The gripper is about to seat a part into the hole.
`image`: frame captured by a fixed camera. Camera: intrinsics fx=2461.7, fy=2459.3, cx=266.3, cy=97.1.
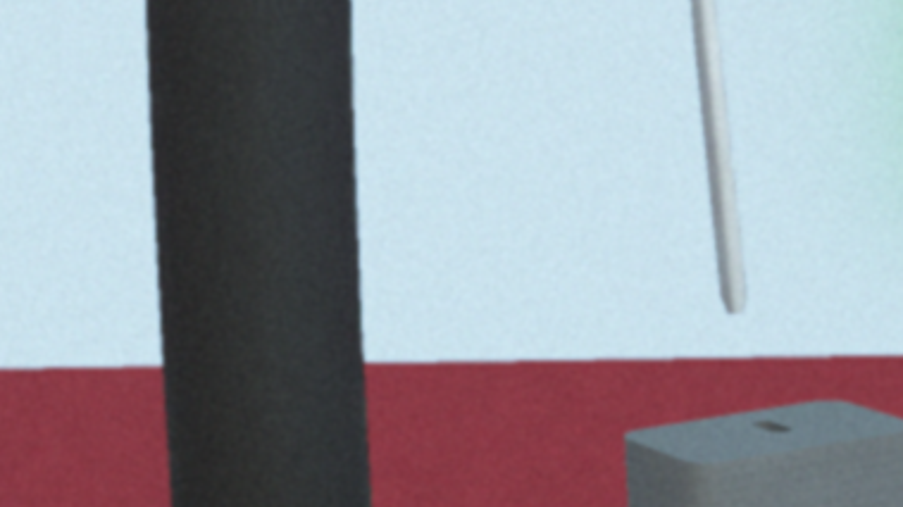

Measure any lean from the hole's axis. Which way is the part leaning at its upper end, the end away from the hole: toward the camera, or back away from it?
Back away from it
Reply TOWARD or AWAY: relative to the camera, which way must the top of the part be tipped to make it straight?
TOWARD
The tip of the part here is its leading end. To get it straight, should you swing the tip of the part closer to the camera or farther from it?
farther
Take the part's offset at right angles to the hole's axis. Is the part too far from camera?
Yes
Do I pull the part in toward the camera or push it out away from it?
Pull it in toward the camera, 3.2 mm.
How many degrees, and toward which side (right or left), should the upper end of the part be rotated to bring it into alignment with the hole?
3° to the right
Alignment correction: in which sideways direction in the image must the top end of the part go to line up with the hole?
Right
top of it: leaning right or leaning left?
left
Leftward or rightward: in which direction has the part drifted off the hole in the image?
Leftward
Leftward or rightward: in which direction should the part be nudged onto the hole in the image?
Rightward
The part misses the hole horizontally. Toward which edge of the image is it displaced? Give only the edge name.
left
